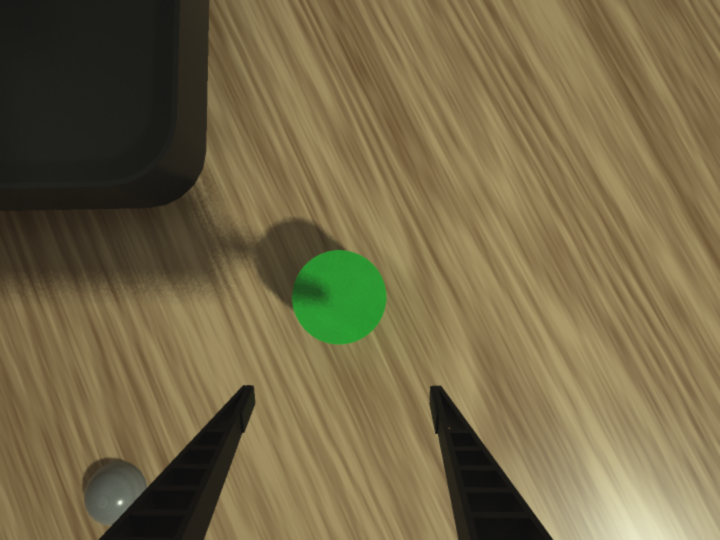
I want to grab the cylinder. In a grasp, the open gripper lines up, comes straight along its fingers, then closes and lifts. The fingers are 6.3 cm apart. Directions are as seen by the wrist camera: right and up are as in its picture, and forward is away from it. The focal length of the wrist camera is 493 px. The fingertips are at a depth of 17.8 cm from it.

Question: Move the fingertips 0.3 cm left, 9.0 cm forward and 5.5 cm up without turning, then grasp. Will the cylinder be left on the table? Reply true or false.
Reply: true

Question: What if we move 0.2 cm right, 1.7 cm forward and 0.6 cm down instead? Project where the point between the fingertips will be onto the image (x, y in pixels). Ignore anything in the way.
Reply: (349, 399)

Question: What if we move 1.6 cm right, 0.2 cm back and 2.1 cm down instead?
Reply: (386, 453)

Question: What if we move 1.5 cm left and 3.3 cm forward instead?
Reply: (310, 375)
